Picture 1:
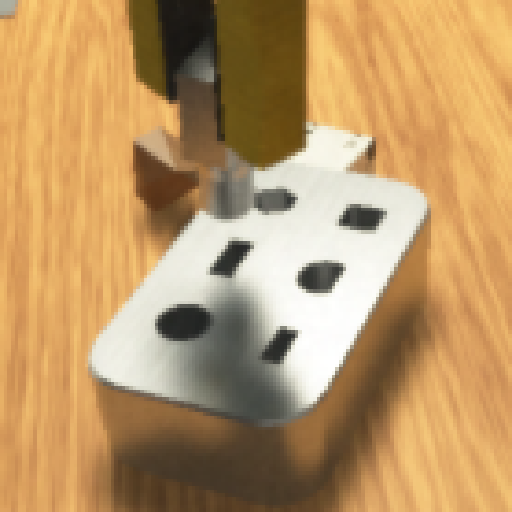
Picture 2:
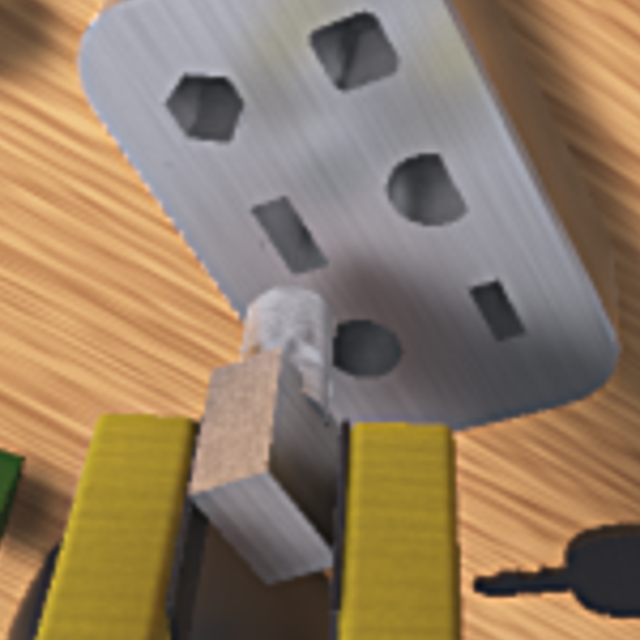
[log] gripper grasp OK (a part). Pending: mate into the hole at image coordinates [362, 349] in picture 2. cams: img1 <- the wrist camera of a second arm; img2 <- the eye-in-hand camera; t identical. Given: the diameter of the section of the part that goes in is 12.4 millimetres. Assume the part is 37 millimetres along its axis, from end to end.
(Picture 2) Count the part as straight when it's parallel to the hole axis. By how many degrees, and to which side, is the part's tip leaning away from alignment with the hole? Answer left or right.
5 degrees, left
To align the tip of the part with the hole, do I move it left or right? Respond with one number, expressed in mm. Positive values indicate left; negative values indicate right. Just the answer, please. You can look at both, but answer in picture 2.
-11.5
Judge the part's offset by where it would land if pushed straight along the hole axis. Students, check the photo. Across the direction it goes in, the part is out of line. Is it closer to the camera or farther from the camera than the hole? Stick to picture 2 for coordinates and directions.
Closer
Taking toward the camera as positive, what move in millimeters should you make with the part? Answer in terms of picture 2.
-19.4 mm
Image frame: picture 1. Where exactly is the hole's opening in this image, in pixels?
[183, 322]
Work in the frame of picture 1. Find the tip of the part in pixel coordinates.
[228, 203]
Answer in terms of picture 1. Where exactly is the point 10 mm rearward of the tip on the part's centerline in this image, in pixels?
[225, 166]
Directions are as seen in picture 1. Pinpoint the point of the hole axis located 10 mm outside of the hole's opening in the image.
[177, 286]
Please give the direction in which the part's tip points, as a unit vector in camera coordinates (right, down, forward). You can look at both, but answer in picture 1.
[0.00, 0.67, 0.74]
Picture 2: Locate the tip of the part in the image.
[290, 318]
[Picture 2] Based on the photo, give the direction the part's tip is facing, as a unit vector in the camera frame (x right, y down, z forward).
[0.04, -0.60, 0.80]
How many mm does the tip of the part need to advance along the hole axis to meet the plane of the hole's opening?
16.9 mm
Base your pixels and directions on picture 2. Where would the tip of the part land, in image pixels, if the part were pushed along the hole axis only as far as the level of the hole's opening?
[309, 243]
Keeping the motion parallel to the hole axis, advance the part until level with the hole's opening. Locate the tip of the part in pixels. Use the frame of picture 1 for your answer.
[235, 265]
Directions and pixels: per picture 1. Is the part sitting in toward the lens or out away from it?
out
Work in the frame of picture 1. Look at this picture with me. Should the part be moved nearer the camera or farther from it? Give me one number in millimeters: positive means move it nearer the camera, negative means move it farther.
+18.0 mm
